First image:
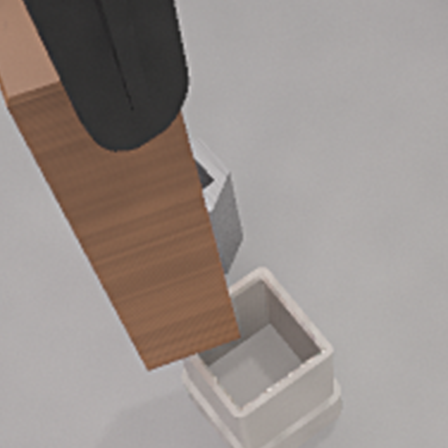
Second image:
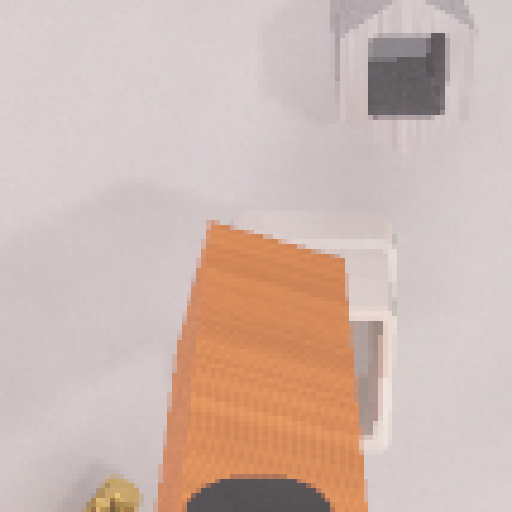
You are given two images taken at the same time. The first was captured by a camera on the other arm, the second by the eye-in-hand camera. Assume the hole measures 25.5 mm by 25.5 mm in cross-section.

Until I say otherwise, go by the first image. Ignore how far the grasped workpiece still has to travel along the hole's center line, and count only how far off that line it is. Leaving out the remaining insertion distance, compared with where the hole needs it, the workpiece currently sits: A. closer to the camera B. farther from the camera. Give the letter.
B

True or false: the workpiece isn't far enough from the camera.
False

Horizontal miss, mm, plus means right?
-15 mm

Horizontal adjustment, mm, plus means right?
15 mm

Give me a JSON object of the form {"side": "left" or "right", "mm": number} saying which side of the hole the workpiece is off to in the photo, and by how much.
{"side": "left", "mm": 15}

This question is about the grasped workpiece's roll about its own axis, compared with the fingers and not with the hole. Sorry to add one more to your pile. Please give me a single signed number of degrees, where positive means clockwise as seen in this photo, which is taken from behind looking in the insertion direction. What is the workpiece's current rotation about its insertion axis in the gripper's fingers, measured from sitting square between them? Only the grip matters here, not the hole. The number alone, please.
16.2

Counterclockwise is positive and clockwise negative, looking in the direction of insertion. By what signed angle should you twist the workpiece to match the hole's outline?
+16.2°

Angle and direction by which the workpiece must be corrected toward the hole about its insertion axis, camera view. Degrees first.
16.2° counterclockwise

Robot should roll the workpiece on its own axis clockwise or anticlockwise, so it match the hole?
anticlockwise
